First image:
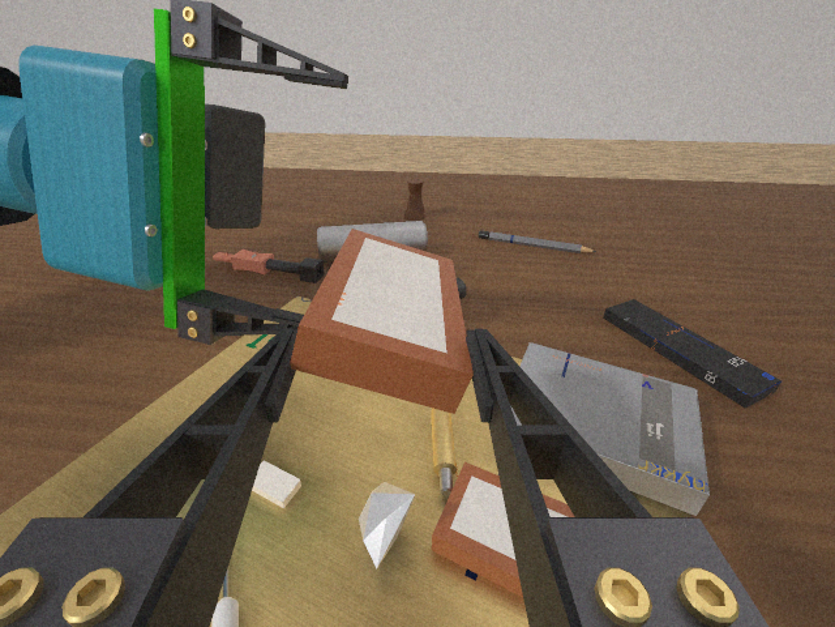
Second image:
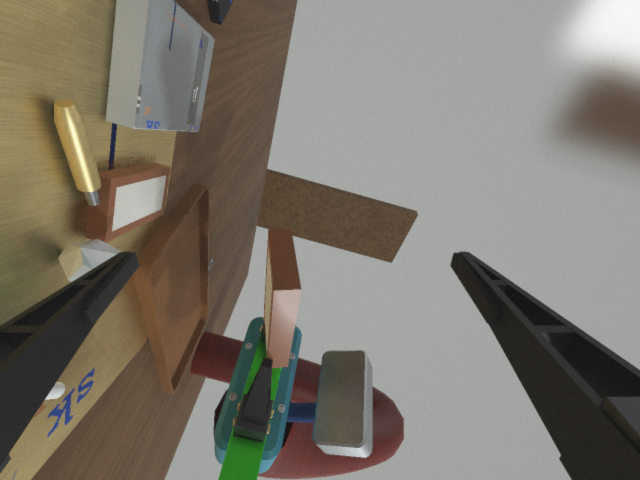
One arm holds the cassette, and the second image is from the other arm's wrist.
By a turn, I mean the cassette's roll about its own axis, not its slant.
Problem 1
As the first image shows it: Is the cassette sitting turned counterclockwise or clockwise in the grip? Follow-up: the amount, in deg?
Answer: Clockwise, 17°
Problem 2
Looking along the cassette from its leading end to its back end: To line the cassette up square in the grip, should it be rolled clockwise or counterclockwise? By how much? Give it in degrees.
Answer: Clockwise, 17°
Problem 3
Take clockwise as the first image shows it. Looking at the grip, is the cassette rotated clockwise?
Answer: Yes
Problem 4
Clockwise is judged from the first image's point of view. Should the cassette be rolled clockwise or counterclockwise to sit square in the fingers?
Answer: Counterclockwise
